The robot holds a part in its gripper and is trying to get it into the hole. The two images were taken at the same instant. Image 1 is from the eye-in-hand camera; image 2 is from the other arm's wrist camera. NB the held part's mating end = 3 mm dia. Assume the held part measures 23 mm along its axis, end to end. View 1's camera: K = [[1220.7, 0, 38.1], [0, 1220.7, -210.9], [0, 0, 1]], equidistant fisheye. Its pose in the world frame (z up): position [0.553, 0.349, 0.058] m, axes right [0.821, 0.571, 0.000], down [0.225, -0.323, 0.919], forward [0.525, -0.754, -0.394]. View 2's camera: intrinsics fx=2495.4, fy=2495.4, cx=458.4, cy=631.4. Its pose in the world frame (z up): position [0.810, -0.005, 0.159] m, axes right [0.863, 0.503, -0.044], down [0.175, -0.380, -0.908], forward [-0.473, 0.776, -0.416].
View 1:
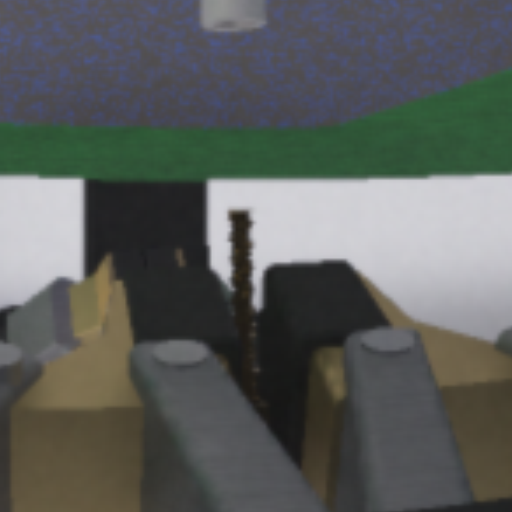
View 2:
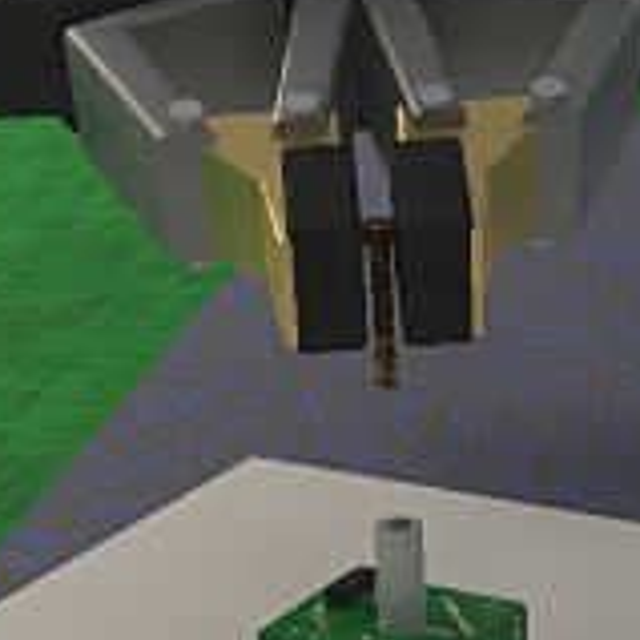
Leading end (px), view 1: (240, 209)
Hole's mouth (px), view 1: (234, 24)
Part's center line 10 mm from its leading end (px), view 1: (242, 306)
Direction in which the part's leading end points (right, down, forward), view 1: [0.00, -0.92, 0.39]
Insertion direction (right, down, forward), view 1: [0.00, -0.92, 0.39]
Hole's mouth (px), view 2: (397, 525)
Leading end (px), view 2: (387, 388)
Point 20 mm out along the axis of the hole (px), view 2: (389, 384)
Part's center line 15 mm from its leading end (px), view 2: (381, 278)
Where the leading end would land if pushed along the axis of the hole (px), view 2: (395, 523)
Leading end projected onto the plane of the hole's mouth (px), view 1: (233, 23)
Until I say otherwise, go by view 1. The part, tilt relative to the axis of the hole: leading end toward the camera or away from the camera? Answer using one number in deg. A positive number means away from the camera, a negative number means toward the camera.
0
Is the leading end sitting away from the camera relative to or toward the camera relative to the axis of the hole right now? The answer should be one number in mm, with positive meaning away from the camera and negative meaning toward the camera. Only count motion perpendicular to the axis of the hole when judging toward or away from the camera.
-0.6
